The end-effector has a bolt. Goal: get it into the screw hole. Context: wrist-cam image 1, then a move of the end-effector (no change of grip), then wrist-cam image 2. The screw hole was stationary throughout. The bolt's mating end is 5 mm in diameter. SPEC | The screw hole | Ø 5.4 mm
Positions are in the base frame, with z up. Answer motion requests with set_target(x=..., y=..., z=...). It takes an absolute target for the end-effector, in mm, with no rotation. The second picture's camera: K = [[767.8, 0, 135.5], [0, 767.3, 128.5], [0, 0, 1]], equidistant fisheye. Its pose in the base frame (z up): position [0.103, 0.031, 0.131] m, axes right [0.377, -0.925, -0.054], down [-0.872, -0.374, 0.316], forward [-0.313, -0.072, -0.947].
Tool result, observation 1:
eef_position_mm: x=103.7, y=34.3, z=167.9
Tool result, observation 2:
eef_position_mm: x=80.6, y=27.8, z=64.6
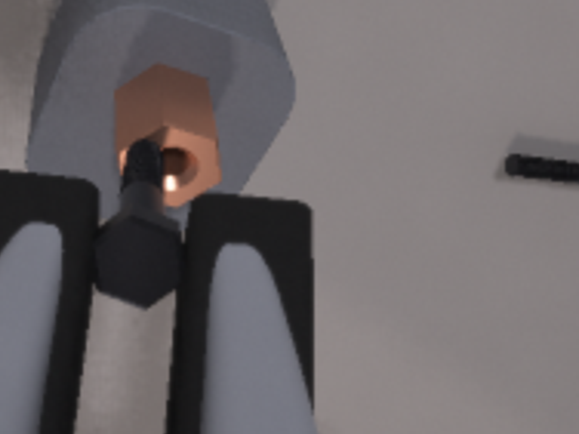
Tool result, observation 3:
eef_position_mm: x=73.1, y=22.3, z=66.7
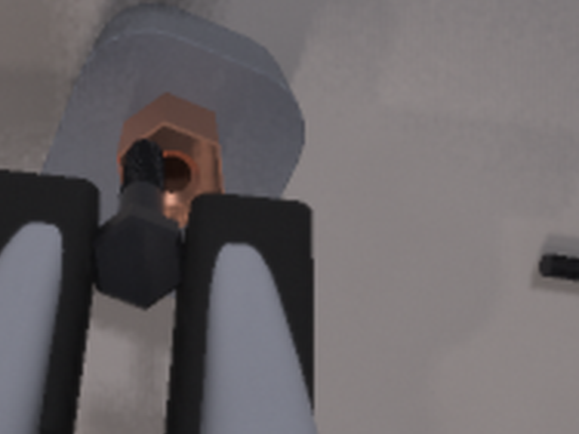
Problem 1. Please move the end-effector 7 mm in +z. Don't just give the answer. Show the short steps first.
Now at x=73.1, y=22.3, z=66.7
Move by x=0.0, y=0.0, z=7.0
x: 73.1 + 0.0 = 73.1
y: 22.3 + 0.0 = 22.3
z: 66.7 + 7.0 = 73.7
Answer: set_target(x=73.1, y=22.3, z=73.7)
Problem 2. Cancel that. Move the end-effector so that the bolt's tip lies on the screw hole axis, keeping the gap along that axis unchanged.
set_target(x=71.6, y=18.0, z=66.7)
